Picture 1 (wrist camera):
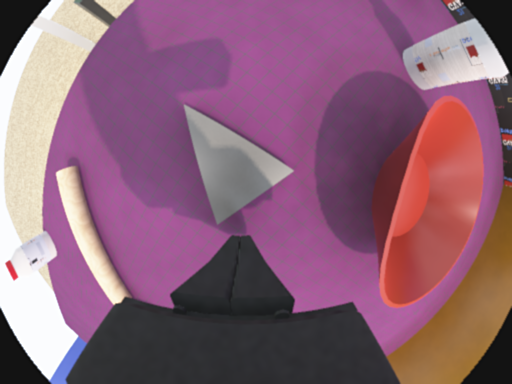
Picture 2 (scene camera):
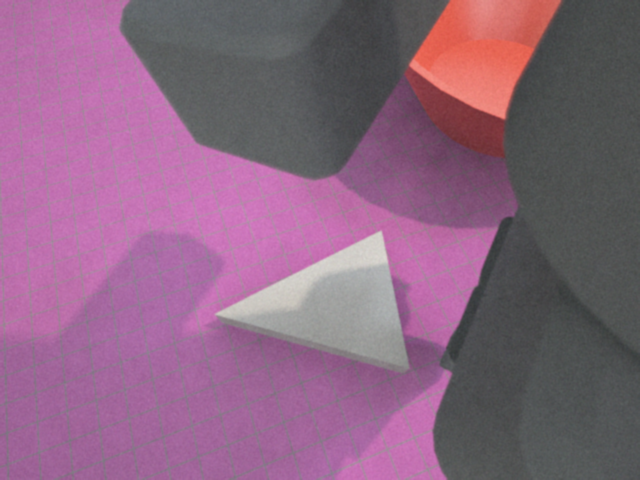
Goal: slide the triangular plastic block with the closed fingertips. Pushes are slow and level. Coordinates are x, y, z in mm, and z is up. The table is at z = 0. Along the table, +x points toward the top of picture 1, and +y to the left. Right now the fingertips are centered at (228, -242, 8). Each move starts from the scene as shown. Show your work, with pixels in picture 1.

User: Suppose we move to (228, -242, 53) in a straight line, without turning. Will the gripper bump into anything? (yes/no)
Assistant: Path of the gripper's tip: (240, 239) to (236, 283)
Height above the table: 8 mm to 53 mm
Nothing is in the way.
Answer: no

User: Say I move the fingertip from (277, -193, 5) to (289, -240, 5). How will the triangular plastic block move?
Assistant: Center of mass: (231, 165)
Path: (169, 171) to (235, 150)
Looking along the push, its line passes 8 mm left of the center of mass.
Pushing on the left turns it clockwise.
Answer: It slides, and turns clockwise by about 35° (seen from above).

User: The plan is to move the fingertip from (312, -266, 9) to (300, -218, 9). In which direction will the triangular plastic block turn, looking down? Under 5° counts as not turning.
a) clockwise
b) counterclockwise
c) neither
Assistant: Center of mass: (231, 165)
Path: (277, 113) to (199, 134)
Looking along the push, its line passes 25 mm right of the center of mass.
Pushing on the right turns it counterclockwise.
Answer: b
